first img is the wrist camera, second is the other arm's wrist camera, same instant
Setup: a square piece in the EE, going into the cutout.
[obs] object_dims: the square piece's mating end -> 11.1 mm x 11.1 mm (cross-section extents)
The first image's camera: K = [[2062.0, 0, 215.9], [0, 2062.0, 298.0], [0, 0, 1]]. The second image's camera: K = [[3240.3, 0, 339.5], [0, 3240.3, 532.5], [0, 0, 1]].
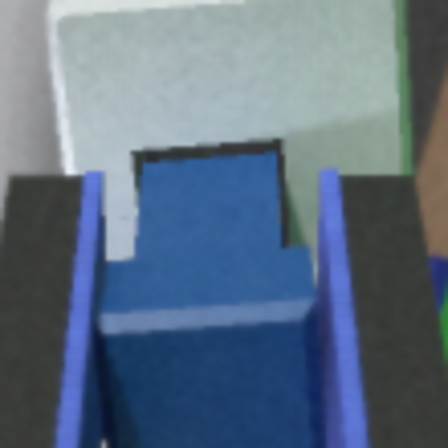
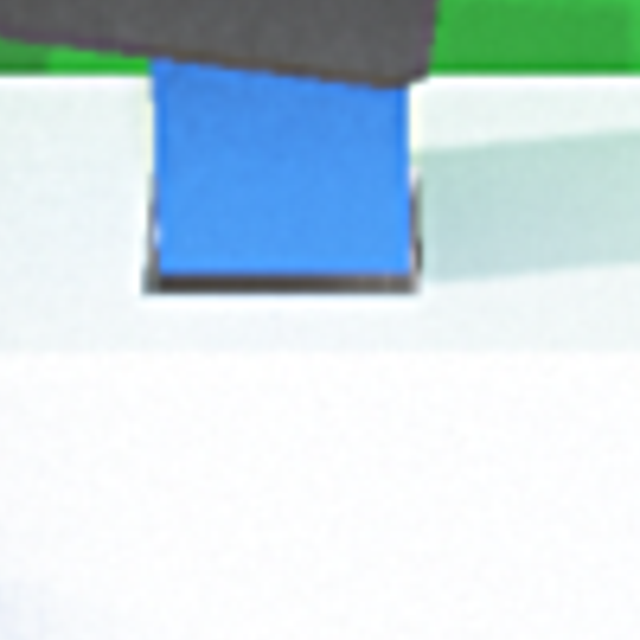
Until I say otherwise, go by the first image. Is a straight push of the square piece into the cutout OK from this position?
Yes. It's lined up and straight, so push it straight in.
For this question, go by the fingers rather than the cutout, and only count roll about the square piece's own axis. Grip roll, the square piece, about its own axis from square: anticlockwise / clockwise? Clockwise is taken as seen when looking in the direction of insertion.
anticlockwise
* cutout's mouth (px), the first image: (213, 214)
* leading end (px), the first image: (215, 219)
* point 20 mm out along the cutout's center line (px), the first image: (211, 322)
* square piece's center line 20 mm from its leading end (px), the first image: (213, 326)
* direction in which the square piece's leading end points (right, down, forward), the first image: [0.01, -0.44, 0.90]
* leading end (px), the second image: (285, 213)
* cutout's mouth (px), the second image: (283, 230)
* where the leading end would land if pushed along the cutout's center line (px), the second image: (285, 228)
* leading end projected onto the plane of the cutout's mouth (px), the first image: (215, 215)
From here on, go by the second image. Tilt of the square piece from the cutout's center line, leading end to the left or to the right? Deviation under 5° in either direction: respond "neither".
neither
